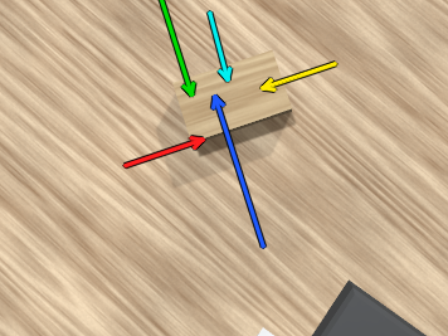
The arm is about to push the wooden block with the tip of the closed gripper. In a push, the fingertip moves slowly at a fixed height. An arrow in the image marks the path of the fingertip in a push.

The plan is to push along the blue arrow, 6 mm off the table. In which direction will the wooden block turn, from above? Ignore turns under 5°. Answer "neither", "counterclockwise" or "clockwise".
clockwise
